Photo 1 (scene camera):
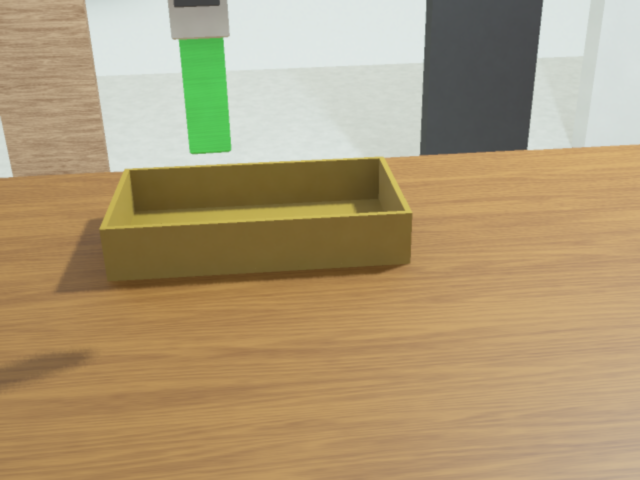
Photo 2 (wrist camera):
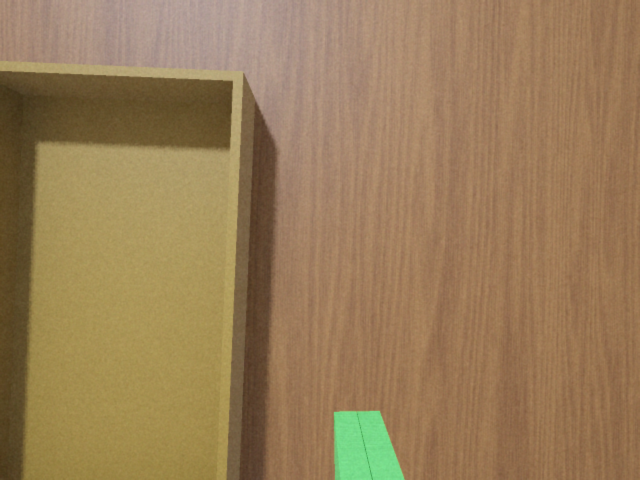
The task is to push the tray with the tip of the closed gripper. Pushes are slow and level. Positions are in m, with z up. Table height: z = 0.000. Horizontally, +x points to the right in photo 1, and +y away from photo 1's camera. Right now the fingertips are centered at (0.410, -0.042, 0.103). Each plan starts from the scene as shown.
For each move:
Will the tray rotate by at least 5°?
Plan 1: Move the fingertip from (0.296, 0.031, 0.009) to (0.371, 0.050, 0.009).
No
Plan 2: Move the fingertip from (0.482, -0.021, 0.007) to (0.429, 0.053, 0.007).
No
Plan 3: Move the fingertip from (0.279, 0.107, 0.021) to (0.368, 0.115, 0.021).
Yes
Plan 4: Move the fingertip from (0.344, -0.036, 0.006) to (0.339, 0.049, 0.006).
Yes
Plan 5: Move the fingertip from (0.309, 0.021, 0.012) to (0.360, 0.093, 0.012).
Yes
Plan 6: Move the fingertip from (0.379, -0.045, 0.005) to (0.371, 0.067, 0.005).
Yes
